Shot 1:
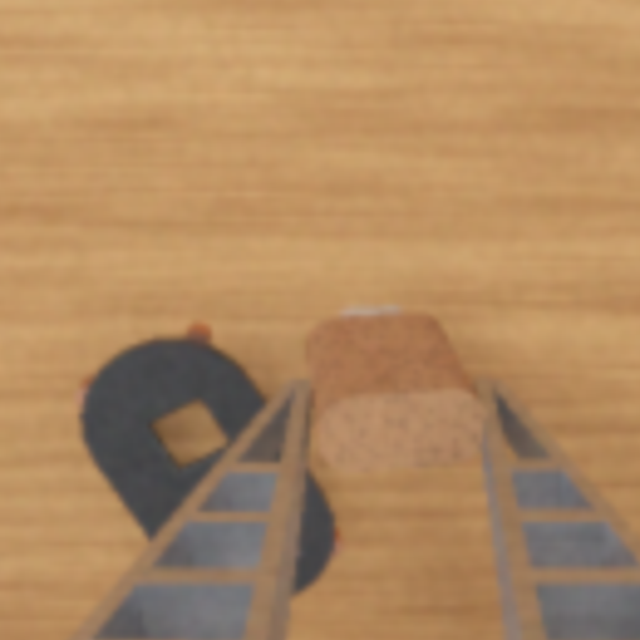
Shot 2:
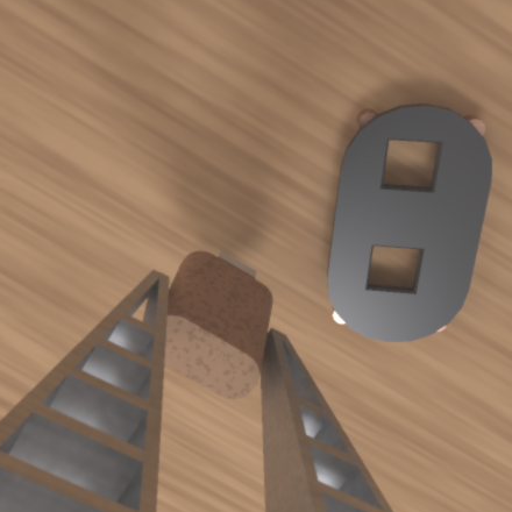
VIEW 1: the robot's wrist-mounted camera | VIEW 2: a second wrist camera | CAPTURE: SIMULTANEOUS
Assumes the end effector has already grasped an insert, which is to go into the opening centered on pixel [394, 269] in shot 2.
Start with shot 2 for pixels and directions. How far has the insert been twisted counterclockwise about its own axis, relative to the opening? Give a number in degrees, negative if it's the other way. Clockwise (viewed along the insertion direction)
-26
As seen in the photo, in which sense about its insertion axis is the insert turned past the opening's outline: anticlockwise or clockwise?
clockwise
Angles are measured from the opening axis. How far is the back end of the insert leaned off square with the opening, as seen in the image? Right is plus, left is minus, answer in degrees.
-5°
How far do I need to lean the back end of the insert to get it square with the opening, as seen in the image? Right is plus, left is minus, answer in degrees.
5°
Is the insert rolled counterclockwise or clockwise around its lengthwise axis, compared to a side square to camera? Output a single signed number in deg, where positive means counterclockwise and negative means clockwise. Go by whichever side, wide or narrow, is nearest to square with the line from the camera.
-14
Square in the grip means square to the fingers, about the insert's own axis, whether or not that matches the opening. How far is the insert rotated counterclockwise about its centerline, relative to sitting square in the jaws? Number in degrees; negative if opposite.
0
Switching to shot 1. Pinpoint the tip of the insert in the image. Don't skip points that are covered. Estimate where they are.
(370, 333)
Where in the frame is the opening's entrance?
(189, 437)
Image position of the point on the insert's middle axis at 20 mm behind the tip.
(386, 379)
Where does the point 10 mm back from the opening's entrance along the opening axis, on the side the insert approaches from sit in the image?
(182, 466)
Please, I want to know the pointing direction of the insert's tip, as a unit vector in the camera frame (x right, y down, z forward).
[-0.10, -0.30, 0.95]
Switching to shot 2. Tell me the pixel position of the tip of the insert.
(228, 275)
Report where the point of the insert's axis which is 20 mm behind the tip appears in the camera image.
(216, 314)
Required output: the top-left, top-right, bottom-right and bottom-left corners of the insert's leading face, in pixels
(221, 250), (255, 270), (236, 299), (202, 280)
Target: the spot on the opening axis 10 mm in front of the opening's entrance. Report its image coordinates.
(400, 288)
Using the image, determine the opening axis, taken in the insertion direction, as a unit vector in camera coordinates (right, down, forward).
[0.11, -0.37, 0.92]
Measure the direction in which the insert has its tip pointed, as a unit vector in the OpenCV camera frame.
[0.20, -0.36, 0.91]
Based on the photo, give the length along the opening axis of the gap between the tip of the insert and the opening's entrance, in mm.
2.8
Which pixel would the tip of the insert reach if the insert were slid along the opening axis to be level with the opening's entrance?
(229, 270)
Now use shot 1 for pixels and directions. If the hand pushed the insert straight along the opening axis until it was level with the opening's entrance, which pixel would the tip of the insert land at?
(370, 326)
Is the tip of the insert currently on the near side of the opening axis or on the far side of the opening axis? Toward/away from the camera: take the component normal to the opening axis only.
near side
